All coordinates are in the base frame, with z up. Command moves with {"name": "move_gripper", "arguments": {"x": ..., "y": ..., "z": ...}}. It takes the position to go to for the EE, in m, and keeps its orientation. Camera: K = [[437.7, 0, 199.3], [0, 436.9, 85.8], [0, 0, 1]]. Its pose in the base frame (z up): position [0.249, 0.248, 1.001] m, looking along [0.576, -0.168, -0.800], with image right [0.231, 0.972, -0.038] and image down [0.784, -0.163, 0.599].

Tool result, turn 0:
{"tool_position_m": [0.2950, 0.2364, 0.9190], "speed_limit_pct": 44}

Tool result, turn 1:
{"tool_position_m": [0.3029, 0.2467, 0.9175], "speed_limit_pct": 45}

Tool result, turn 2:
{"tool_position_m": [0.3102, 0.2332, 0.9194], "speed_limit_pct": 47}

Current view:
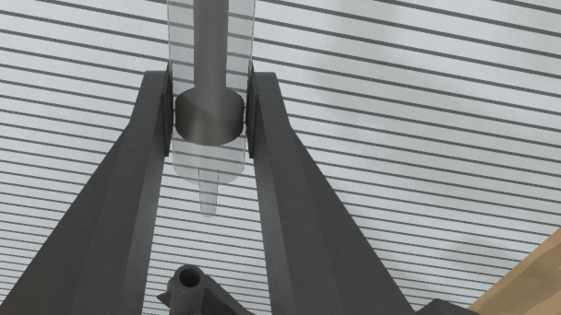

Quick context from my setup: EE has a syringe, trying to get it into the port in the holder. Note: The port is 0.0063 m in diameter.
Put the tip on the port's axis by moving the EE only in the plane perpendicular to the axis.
{"name": "move_gripper", "arguments": {"x": 0.3092, "y": 0.2309, "z": 0.9216}}
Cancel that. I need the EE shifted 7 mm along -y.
{"name": "move_gripper", "arguments": {"x": 0.3102, "y": 0.2262, "z": 0.9194}}
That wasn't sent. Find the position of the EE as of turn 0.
[0.2950, 0.2364, 0.9190]
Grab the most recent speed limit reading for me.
47%
